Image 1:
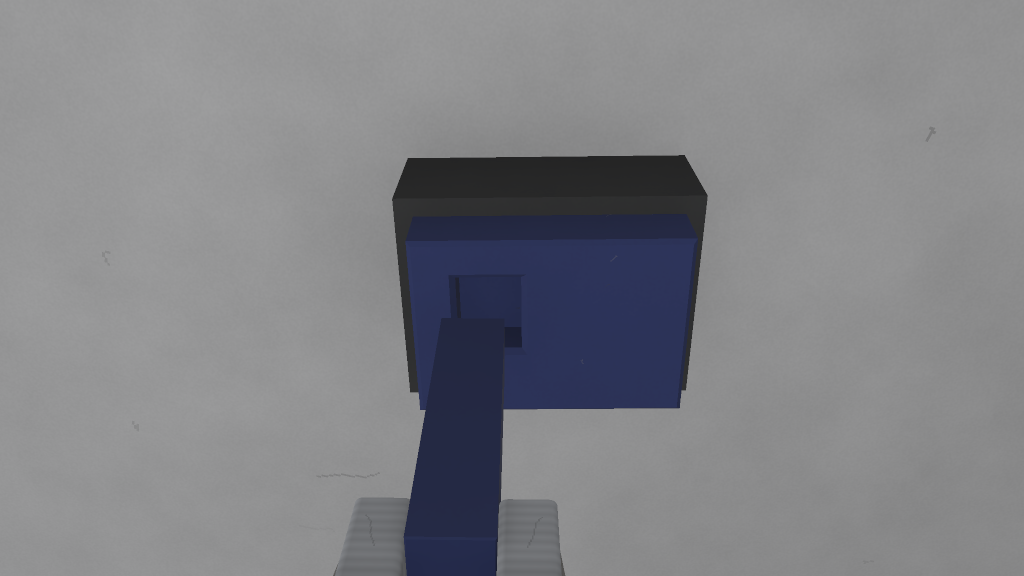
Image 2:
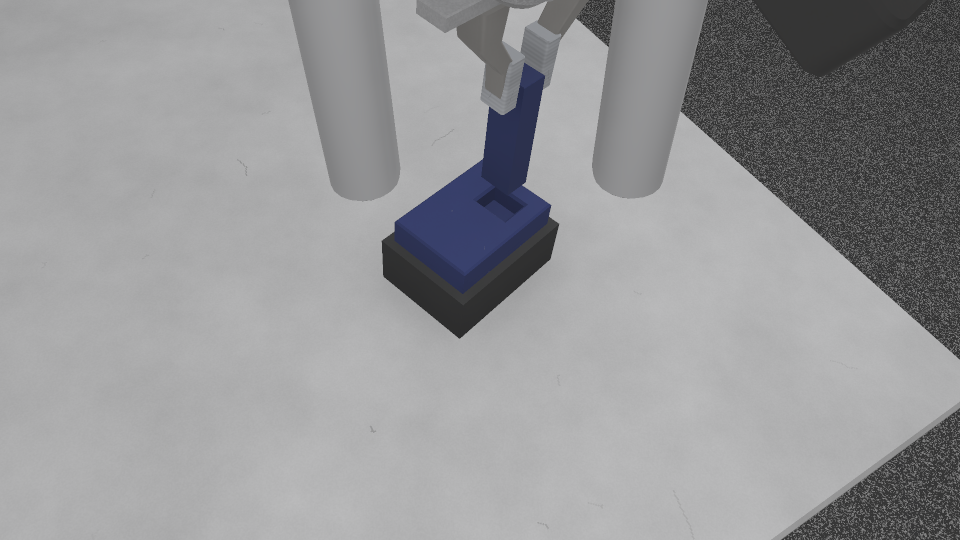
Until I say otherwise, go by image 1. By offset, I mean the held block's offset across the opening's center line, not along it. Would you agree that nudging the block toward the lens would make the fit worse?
No

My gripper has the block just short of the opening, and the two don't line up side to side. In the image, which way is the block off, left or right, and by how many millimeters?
Left, 3 mm

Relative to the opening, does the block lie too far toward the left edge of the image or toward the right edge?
It lies too far toward the left edge.
